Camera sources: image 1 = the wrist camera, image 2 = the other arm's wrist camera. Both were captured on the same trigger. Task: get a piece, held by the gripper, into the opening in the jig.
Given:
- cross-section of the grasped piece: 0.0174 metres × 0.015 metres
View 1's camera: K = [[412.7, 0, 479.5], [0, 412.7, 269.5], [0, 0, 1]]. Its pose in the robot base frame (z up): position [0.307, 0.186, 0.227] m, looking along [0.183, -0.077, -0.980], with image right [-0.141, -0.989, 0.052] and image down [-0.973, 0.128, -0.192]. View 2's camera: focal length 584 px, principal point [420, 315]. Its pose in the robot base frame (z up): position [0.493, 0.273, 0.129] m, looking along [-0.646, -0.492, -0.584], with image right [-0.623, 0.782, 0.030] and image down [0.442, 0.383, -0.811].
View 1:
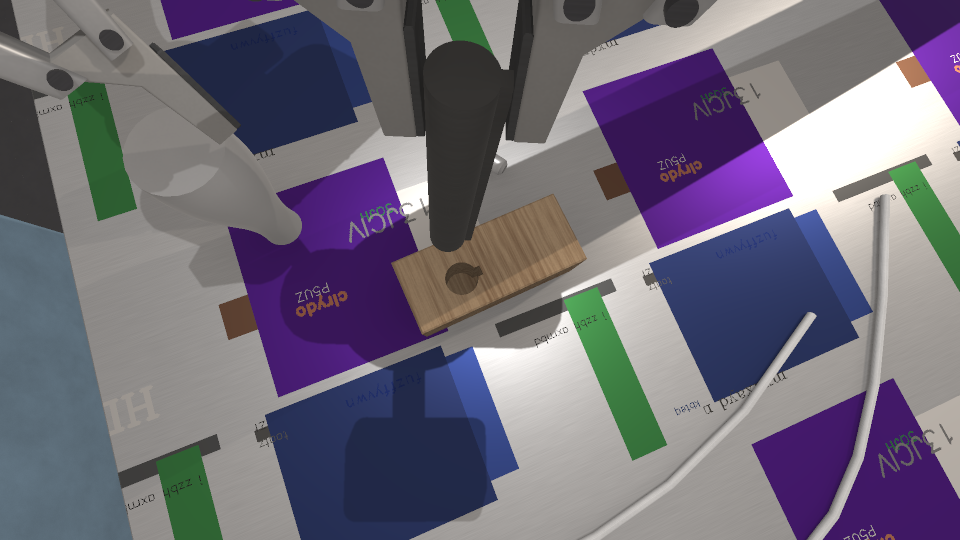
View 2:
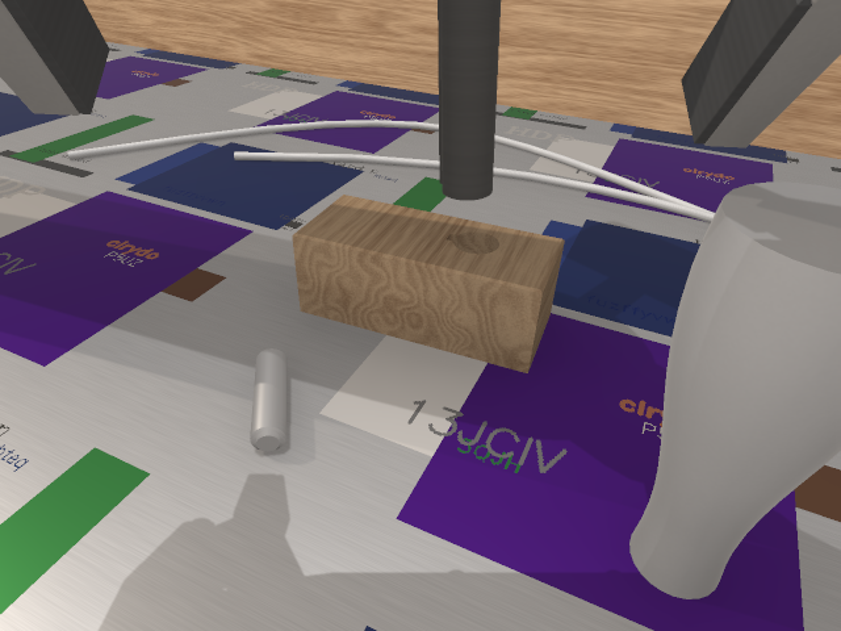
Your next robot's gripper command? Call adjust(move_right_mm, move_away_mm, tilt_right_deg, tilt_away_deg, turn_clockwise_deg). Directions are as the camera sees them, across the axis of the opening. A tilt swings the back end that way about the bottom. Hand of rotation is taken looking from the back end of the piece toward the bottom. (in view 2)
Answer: adjust(4.4, 14.9, 3, -1, -26)
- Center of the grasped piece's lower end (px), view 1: [447, 234]
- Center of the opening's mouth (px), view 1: [461, 278]
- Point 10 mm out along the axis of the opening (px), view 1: [461, 274]
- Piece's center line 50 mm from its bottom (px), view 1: [452, 185]
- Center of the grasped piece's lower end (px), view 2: [467, 190]
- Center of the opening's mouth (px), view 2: [476, 242]
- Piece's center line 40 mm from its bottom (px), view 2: [469, 44]
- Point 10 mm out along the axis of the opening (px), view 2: [478, 216]
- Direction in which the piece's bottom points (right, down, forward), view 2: [0.03, 0.82, 0.57]
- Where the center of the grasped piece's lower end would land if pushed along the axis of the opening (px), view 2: [461, 263]
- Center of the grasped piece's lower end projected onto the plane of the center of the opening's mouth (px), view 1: [449, 249]
